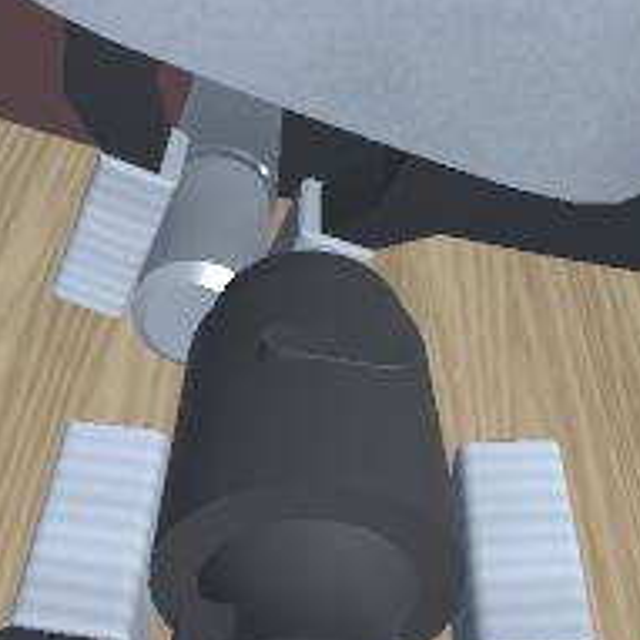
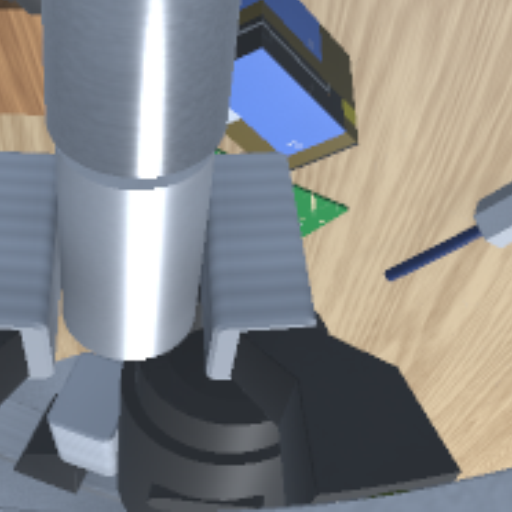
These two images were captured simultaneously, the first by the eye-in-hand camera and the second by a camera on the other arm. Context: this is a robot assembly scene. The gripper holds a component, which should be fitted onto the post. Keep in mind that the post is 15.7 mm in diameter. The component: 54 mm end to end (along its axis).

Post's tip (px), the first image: (194, 324)
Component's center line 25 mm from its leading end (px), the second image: (216, 433)
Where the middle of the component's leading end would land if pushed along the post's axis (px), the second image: (235, 345)
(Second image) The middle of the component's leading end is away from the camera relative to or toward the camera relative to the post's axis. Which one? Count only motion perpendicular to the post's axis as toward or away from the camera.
Toward
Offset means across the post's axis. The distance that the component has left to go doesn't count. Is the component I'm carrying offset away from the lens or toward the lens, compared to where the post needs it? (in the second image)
It's offset toward the lens.
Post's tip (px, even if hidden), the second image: (128, 317)
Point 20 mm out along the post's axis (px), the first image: (175, 428)
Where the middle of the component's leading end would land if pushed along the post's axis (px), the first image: (307, 330)
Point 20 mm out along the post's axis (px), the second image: (124, 392)
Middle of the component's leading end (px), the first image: (307, 331)
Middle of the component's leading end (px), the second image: (235, 345)
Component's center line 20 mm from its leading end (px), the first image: (307, 436)
